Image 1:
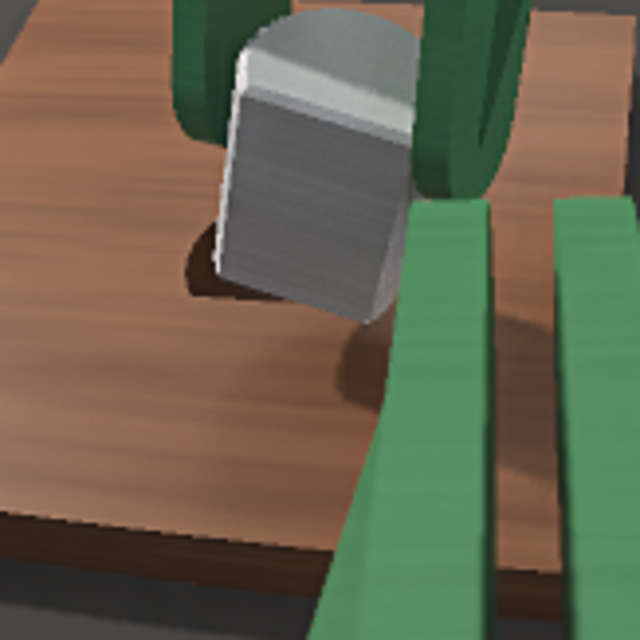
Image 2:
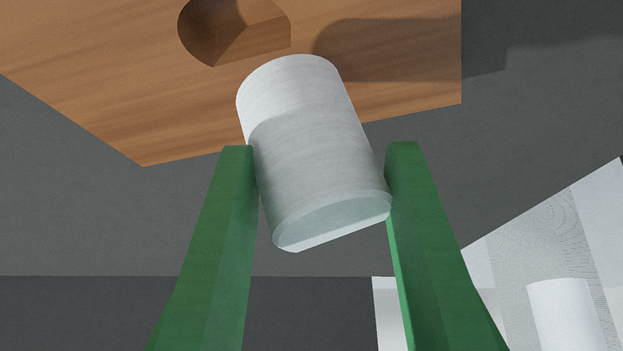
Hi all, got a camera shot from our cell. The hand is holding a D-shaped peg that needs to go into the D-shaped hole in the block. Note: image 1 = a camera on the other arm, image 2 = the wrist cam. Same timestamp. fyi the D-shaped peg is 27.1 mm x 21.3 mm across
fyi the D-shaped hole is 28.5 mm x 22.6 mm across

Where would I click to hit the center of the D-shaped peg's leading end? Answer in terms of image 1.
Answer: (307, 265)
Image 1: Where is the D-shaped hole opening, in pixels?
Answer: (273, 261)
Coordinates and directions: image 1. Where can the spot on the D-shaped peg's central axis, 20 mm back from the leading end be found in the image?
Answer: (326, 173)
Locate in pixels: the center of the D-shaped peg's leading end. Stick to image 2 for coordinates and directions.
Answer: (287, 92)
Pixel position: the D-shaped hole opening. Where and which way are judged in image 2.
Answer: (236, 35)
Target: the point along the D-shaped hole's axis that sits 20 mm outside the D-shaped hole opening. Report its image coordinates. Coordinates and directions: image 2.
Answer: (232, 102)
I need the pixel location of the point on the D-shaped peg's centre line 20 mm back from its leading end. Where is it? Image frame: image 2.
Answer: (310, 156)
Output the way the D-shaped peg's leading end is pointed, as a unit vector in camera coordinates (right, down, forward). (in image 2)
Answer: [-0.28, -0.84, 0.47]
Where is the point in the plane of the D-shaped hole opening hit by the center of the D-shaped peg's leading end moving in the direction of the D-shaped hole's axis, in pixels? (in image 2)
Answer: (287, 55)
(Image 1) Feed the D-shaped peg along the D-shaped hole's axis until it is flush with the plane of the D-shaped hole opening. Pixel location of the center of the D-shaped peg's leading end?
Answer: (317, 318)
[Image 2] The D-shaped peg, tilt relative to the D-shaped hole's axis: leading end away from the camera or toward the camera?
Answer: away
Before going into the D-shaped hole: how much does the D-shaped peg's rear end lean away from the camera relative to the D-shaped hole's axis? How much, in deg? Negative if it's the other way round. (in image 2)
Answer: -5
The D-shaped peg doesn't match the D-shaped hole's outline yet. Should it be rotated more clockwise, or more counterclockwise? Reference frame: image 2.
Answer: It should be rotated more counterclockwise.
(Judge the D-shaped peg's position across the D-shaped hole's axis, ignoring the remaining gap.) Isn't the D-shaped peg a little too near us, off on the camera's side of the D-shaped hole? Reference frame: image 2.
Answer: No
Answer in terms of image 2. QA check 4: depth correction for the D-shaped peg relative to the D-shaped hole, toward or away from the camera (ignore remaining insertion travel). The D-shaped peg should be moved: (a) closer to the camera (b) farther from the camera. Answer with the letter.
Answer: a
